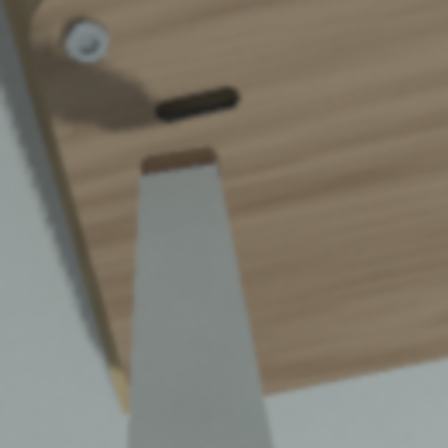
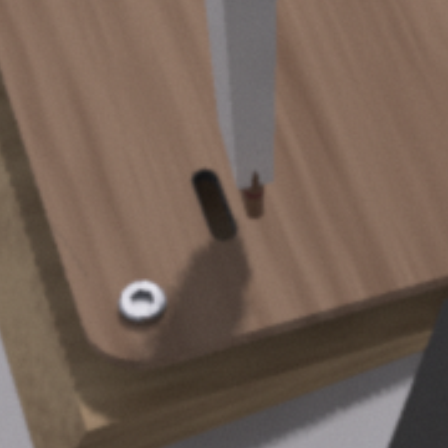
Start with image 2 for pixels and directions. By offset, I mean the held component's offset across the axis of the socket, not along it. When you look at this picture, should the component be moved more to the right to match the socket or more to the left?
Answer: left

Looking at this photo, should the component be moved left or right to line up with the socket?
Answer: It should be moved left.

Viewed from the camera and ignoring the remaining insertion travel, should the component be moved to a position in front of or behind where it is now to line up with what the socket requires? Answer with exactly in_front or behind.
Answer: behind

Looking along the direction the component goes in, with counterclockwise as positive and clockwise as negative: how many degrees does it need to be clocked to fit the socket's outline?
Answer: 4°

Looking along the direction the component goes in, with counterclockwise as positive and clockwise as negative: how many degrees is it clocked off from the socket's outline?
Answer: -4°

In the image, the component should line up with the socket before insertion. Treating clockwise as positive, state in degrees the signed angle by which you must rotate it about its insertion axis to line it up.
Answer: -4°
